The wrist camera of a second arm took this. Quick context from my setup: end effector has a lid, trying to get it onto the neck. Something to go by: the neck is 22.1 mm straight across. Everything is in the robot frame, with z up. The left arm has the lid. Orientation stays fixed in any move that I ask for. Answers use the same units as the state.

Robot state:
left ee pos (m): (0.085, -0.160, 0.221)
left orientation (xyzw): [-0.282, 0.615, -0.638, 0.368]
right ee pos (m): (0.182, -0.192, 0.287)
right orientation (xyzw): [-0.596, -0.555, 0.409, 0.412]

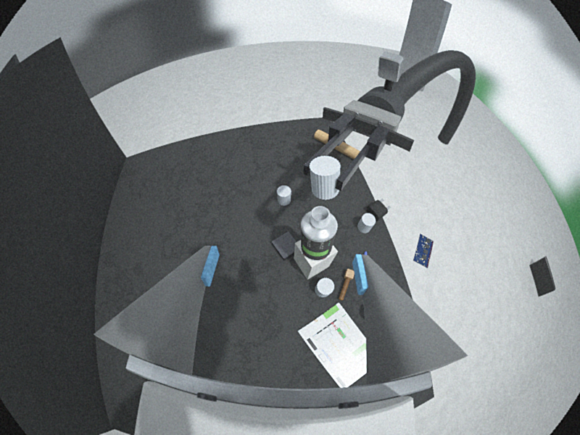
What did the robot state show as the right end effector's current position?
(0.182, -0.192, 0.287)

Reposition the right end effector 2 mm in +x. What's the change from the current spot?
(0.002, 0.000, 0.000)

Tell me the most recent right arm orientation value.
[-0.596, -0.555, 0.409, 0.412]
